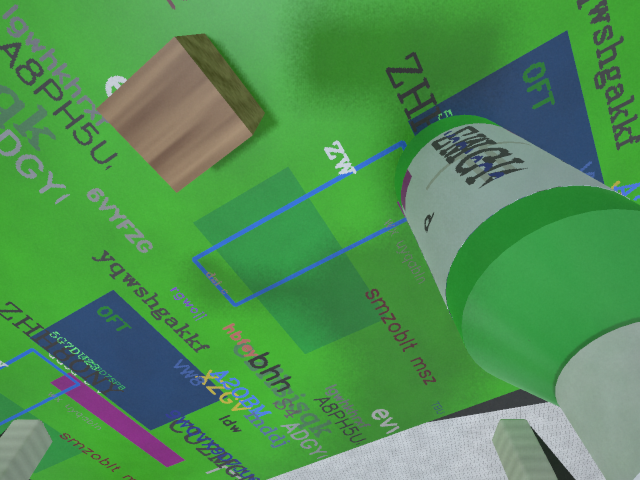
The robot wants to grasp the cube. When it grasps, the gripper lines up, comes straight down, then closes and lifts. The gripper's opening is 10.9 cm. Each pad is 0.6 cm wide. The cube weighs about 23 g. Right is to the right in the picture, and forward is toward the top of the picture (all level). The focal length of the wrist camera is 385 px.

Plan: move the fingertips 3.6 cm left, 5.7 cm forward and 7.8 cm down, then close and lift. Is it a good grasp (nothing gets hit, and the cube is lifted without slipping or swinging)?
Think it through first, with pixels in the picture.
Open fingertips: [22, 120] and [338, 123]
Their height above the table: 1.9 cm
Way in: clear.
The fingers overlap it by 1.5 cm from their tips.
Width at the pads: 4.3 cm
Once gripped, the pads press on it about 10° from head-on.
Weight: about 23 g
Center of mass: [191, 111], 0.4 cm horizontally from the middle of where it's gripped
The pads can hold that.
Answer: Yes.
